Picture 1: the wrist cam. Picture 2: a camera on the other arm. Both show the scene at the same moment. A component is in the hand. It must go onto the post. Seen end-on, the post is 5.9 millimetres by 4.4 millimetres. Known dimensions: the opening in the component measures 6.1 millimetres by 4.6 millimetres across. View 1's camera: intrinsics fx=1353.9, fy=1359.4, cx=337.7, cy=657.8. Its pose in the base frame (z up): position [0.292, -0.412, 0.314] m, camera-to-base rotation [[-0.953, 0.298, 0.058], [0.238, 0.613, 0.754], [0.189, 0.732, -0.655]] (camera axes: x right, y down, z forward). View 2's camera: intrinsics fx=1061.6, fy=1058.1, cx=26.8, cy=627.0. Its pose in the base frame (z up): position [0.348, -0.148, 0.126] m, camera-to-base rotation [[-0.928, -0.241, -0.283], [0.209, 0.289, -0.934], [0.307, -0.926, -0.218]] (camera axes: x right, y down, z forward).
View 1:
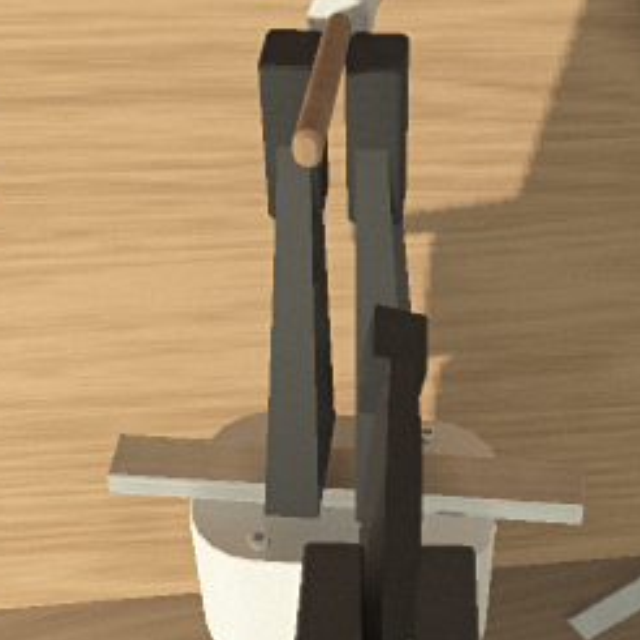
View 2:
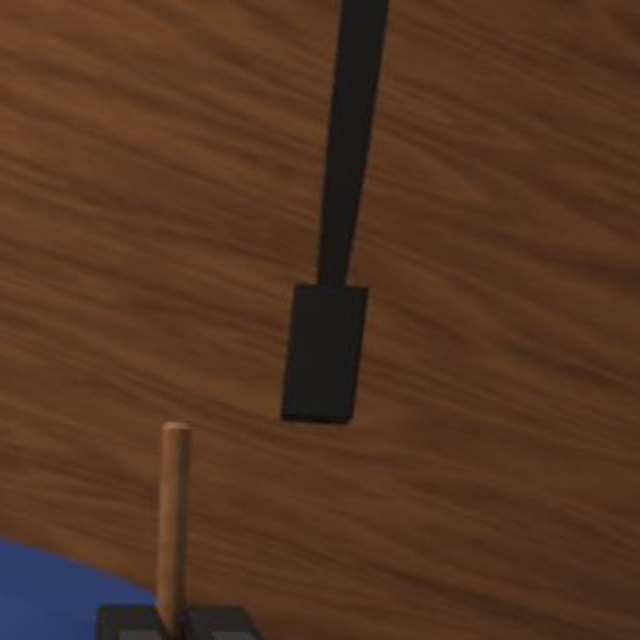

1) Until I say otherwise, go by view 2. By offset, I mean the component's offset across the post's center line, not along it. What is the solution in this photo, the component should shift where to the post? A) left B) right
A

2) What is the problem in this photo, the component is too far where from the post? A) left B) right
B

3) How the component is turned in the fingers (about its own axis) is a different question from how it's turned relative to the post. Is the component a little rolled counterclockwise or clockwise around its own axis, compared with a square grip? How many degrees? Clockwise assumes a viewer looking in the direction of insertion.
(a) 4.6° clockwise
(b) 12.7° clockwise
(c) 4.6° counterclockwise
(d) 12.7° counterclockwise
b

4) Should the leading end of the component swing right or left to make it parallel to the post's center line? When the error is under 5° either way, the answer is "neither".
neither

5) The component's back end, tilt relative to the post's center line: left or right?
Right

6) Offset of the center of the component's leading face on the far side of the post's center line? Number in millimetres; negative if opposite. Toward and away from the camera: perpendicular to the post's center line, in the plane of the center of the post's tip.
-28

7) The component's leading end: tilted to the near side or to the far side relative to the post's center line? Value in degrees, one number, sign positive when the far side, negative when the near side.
-5.3

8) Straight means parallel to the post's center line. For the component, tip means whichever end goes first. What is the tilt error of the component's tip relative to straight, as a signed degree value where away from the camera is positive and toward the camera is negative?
-5.3°

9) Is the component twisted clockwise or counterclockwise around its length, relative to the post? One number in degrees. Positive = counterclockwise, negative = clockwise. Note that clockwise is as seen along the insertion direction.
-12.7
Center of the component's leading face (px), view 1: (393, 336)
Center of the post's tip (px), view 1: (306, 151)
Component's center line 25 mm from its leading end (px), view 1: (391, 422)
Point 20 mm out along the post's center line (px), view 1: (288, 222)
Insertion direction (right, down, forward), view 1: [0.11, -0.74, 0.66]
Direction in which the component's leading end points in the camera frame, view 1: [0.04, -0.69, 0.73]
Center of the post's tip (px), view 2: (177, 423)
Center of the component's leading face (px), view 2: (314, 421)
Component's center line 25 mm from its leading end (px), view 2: (338, 219)
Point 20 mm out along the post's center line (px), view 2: (182, 290)
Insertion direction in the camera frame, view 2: [-0.01, 0.98, 0.22]
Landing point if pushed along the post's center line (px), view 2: (313, 431)
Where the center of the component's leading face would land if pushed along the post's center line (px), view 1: (394, 331)

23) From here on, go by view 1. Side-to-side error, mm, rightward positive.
19 mm

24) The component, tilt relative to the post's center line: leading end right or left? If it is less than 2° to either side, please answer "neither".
Left
